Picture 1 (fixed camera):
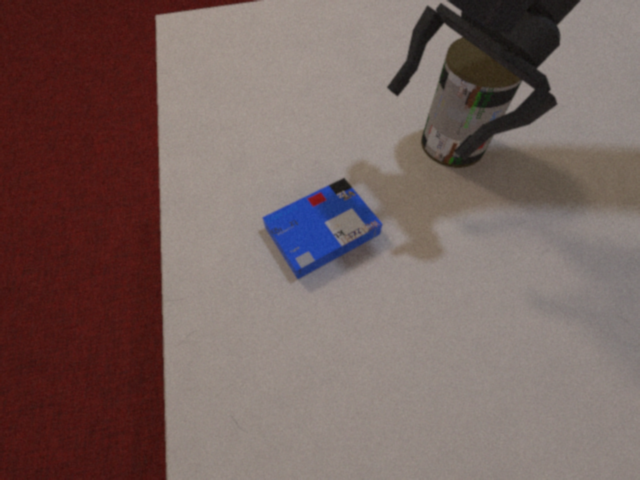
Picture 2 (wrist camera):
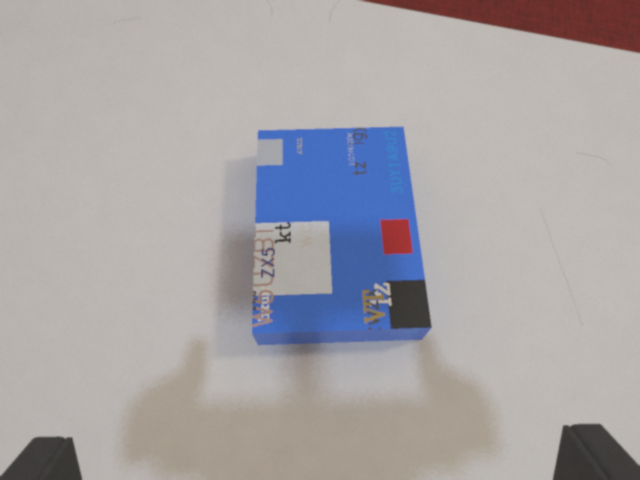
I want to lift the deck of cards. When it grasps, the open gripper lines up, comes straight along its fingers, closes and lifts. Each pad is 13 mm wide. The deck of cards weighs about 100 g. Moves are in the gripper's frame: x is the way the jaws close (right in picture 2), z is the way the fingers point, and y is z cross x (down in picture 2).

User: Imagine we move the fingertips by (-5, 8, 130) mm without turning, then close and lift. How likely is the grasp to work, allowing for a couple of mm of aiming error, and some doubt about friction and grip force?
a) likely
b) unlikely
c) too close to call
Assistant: b

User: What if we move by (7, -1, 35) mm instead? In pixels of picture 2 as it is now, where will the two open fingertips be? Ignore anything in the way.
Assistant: (179, 346) and (516, 339)

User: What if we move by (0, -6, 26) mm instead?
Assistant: (131, 350) and (501, 342)

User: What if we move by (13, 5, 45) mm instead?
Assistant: (212, 345) and (517, 339)

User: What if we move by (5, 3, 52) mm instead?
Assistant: (187, 326) and (479, 320)
